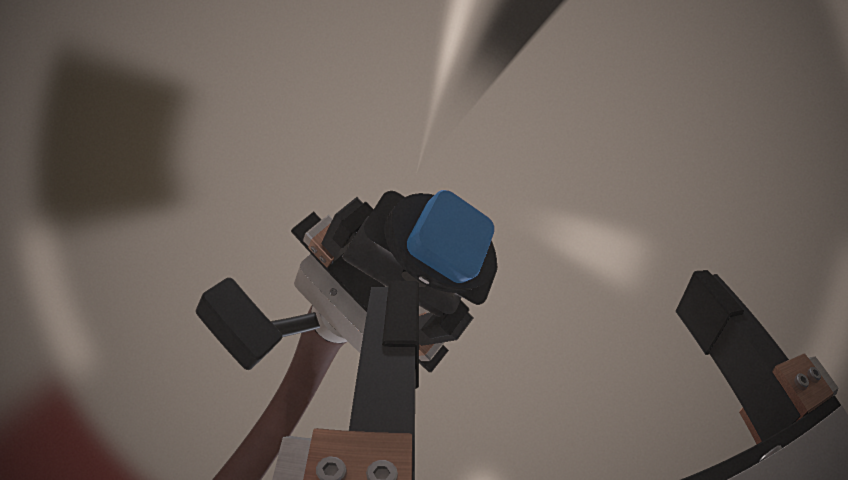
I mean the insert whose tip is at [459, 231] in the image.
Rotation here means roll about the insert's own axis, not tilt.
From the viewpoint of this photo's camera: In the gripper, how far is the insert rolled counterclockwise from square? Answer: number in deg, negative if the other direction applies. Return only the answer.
15
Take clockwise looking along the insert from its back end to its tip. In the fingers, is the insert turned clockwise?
Yes
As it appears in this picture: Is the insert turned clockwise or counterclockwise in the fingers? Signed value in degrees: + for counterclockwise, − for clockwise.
15
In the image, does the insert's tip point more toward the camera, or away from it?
Toward
